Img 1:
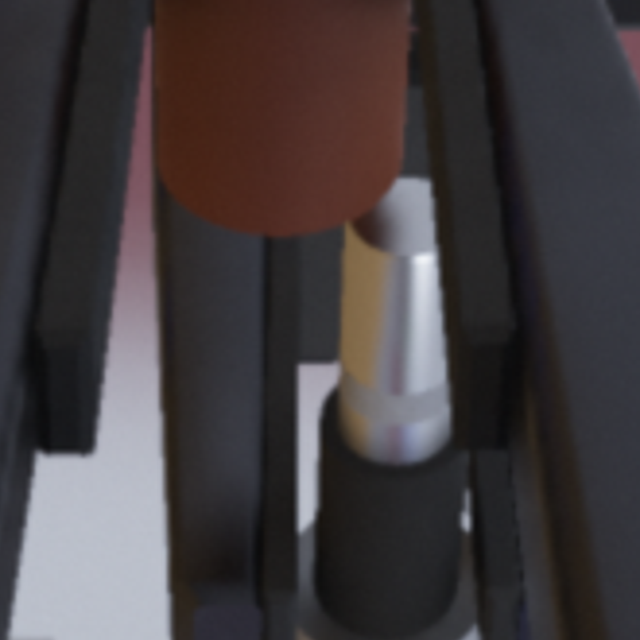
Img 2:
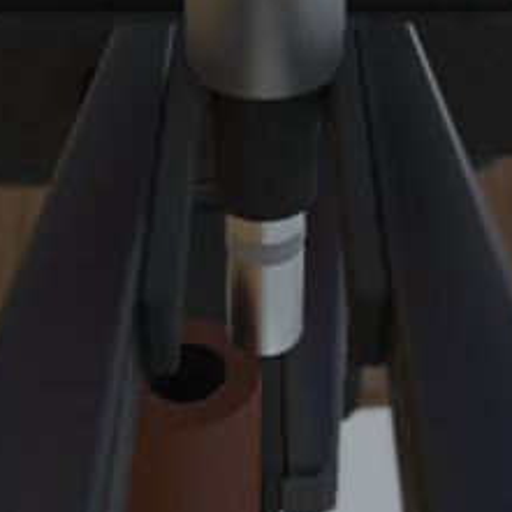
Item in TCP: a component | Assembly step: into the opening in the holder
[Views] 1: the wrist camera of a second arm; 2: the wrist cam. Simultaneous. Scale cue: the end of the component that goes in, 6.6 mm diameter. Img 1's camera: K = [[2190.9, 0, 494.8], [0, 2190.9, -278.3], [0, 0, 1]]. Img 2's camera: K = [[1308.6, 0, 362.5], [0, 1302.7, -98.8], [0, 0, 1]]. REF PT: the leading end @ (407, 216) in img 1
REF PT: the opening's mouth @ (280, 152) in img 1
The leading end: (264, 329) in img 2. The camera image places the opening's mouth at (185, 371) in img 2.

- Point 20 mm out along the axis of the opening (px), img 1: (275, 422)
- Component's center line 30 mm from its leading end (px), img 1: (384, 605)
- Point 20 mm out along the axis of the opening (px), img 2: (181, 183)
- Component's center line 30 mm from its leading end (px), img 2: (265, 32)
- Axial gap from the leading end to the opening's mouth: 3 mm
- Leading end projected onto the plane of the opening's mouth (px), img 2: (264, 352)
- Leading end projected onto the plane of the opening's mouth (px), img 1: (409, 178)
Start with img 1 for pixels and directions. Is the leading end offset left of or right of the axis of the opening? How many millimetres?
Right, 7 mm
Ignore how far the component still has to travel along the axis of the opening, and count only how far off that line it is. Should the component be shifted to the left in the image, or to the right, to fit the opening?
It should be shifted to the left.
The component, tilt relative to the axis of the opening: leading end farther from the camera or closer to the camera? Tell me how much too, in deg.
Farther, 1 deg
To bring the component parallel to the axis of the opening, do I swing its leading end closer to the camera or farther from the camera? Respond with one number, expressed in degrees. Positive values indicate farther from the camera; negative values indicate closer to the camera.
-1
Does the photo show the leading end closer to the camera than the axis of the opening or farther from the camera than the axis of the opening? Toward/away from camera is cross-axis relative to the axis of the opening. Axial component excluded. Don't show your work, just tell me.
Closer
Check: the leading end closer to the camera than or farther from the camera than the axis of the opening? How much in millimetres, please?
Closer, 2 mm
